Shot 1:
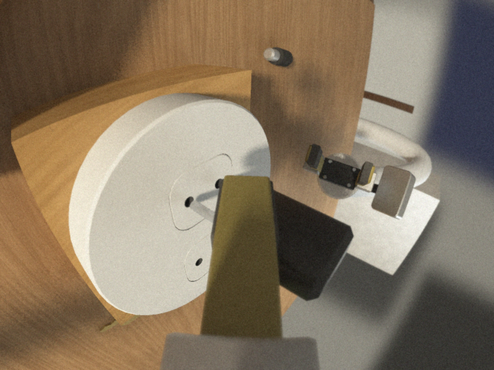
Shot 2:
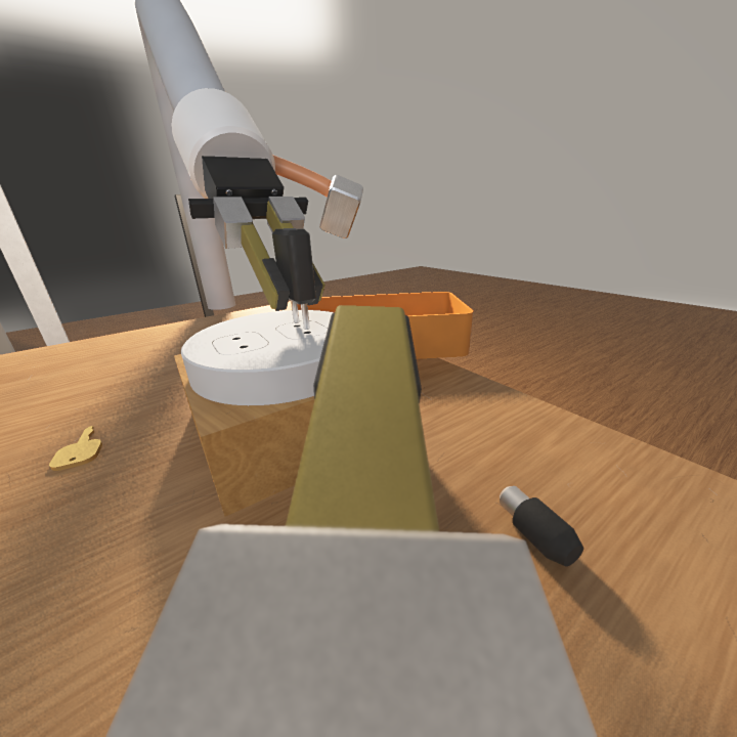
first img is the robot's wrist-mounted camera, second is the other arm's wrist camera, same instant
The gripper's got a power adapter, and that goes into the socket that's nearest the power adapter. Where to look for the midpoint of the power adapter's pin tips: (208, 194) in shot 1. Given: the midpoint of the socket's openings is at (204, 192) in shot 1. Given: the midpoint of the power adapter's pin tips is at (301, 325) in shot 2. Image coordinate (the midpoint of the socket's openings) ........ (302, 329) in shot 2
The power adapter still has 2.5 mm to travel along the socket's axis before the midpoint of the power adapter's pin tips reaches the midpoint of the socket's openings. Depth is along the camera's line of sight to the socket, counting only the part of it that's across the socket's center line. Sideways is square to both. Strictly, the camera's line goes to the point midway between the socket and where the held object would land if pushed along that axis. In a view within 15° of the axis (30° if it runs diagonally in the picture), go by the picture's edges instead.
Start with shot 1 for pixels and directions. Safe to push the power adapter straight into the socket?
Yes. It's lined up and straight, so push it straight in.
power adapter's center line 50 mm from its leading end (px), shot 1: (304, 248)
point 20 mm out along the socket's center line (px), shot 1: (237, 211)
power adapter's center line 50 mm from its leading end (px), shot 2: (292, 252)
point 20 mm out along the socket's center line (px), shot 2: (298, 301)
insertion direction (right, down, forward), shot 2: [0.03, 0.90, 0.43]
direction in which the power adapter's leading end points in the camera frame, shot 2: [0.03, 0.90, 0.43]
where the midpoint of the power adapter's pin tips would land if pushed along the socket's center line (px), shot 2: (302, 329)
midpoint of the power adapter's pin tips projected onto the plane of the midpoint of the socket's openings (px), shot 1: (204, 192)
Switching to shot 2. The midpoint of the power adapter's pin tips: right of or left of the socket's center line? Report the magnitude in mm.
0.0 mm
